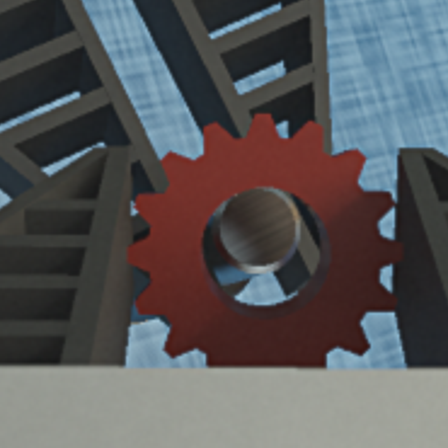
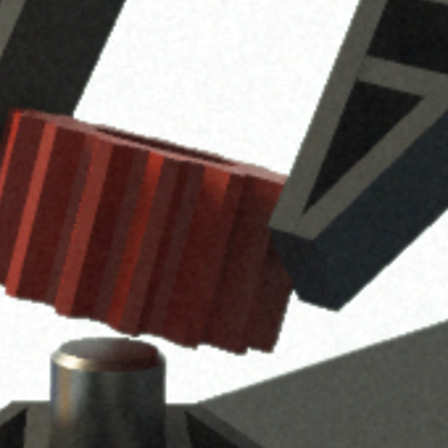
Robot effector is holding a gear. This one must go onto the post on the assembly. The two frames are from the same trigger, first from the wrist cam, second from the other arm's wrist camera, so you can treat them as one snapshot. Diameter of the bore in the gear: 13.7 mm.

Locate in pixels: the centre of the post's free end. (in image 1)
(257, 227)
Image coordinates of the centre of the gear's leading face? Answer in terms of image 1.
(261, 245)
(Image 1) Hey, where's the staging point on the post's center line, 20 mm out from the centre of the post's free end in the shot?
(299, 208)
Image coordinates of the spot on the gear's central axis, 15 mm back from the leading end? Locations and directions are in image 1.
(265, 253)
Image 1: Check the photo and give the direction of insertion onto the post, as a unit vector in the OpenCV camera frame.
[-0.17, 0.20, 0.96]
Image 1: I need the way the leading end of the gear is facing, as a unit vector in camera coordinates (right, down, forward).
[0.02, 0.06, 1.00]
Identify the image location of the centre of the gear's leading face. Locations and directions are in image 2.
(124, 306)
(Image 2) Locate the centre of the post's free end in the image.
(108, 348)
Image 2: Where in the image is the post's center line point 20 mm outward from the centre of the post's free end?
(113, 128)
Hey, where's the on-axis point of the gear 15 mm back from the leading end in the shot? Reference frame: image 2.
(166, 147)
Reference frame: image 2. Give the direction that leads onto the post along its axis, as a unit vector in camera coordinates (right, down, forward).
[-0.01, 0.97, 0.25]
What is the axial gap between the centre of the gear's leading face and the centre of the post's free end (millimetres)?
3.6 mm
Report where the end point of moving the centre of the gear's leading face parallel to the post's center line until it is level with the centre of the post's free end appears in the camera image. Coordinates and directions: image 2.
(123, 343)
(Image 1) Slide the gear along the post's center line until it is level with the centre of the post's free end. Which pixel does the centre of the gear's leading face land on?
(254, 247)
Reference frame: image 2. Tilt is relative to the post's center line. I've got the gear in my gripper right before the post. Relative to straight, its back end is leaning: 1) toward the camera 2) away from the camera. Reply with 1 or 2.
2
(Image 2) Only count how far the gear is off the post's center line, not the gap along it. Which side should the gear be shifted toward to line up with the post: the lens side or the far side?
the lens side
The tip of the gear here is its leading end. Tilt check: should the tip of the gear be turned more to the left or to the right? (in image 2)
right
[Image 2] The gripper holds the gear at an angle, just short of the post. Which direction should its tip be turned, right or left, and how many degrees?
Right, 13 degrees
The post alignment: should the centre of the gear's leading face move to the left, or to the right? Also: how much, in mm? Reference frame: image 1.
right, 0.4 mm
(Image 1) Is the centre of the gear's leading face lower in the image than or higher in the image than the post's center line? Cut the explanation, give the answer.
lower
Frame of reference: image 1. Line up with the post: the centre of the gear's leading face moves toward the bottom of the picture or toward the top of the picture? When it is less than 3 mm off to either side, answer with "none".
none
